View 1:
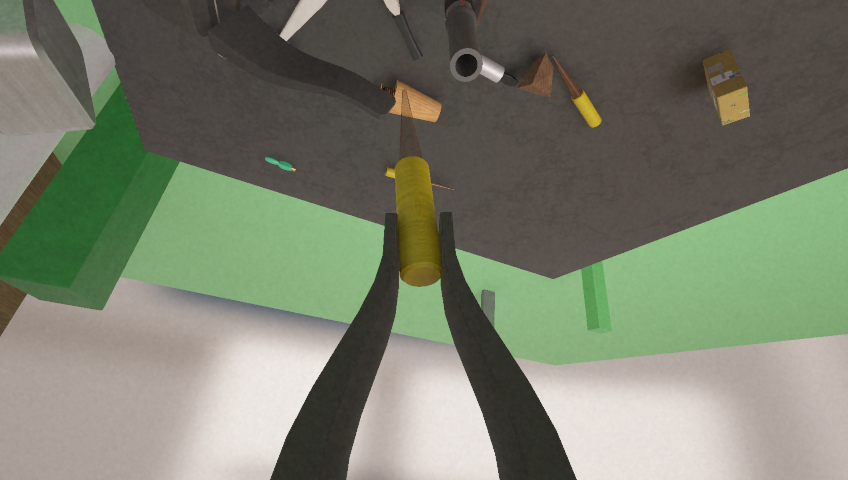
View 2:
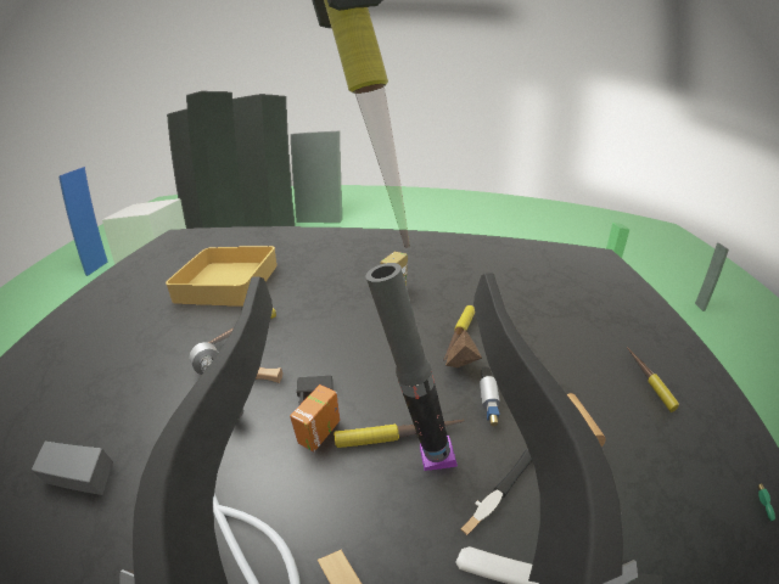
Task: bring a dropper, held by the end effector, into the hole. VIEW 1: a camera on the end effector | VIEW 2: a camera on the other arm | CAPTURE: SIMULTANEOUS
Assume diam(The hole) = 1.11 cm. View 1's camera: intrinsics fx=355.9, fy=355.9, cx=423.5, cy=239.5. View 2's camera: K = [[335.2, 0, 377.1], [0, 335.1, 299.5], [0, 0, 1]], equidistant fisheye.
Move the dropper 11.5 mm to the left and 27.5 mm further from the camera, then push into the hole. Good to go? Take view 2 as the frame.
Not yet. Swing the dropper's back end 3 degrees to the left and 7 degrees nearer to the camera, pivoting on its leading end. Then make that move, and slide it straight in.
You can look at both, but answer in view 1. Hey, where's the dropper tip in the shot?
(404, 90)
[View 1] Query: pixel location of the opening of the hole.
(466, 65)
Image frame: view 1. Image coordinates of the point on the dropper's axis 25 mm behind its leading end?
(407, 122)
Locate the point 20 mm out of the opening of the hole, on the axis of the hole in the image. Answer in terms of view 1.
(468, 83)
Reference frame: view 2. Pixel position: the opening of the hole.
(383, 271)
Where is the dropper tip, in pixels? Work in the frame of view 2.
(407, 247)
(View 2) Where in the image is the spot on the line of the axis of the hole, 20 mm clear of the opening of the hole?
(370, 230)
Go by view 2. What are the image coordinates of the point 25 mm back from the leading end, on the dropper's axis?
(390, 174)
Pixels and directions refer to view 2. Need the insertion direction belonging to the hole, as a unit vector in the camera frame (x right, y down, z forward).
[0.27, 0.81, 0.51]
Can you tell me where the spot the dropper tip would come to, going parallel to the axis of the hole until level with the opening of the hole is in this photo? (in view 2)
(420, 296)
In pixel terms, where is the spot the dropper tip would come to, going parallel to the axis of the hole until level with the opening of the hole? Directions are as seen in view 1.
(406, 72)
